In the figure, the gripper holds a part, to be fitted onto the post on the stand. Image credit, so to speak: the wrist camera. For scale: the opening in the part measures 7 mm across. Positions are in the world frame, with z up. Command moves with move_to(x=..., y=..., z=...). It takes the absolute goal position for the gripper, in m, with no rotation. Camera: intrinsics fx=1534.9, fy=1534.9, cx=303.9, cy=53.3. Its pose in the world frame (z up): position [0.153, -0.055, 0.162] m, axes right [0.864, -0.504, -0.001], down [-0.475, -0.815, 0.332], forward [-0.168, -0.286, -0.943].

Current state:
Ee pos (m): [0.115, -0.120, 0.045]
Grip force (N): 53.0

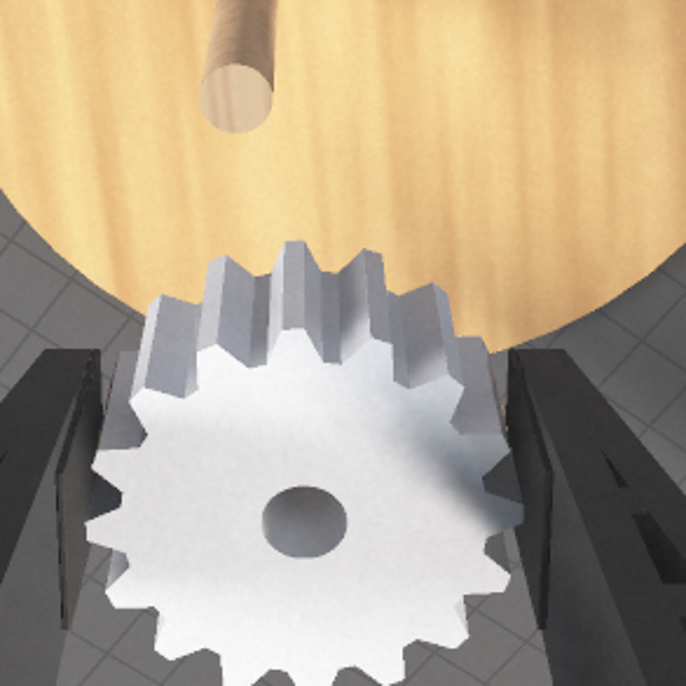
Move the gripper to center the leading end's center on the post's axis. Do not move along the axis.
move_to(x=0.123, y=-0.093, z=0.045)
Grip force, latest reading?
53.0 N
